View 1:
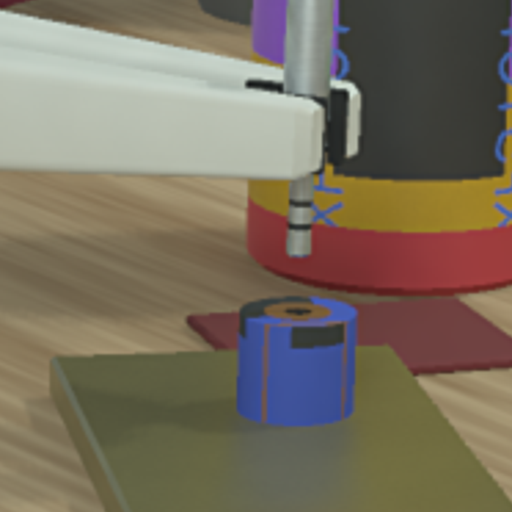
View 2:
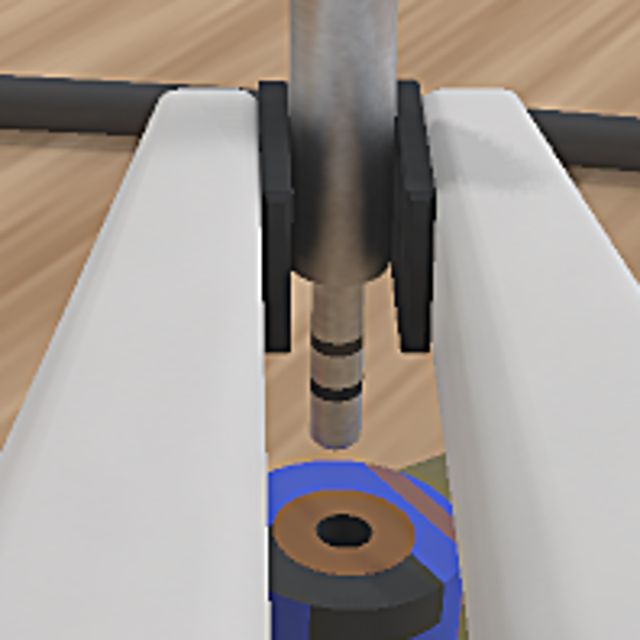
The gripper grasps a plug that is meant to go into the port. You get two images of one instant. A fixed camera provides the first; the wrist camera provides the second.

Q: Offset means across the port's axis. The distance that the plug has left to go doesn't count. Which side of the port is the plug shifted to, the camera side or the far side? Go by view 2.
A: The camera side, 0.8 mm.

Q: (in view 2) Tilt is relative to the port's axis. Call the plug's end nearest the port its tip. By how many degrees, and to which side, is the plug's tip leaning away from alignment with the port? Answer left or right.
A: 3 degrees, right

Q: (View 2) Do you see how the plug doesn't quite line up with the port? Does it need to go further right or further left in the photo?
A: It needs to go further right.

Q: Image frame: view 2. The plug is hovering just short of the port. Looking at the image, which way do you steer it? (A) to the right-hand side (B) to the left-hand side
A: A

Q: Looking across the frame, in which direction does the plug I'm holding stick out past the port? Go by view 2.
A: To the left.
